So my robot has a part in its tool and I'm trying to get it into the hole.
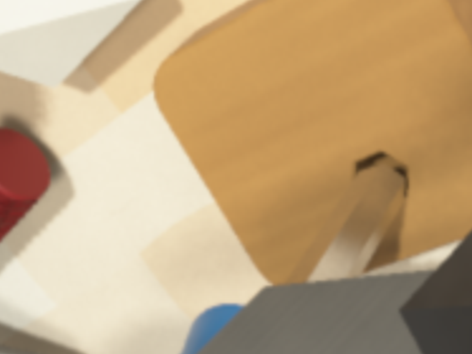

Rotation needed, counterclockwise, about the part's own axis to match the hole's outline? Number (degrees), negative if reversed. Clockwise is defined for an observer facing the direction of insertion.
4
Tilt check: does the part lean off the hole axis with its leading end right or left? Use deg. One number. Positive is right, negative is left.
-1
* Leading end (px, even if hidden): [381, 185]
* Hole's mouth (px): [380, 179]
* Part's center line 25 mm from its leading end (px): [328, 271]
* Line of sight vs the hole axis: 31°
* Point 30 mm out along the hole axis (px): [310, 279]
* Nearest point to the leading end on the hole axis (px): [375, 185]
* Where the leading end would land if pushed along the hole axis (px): [386, 179]
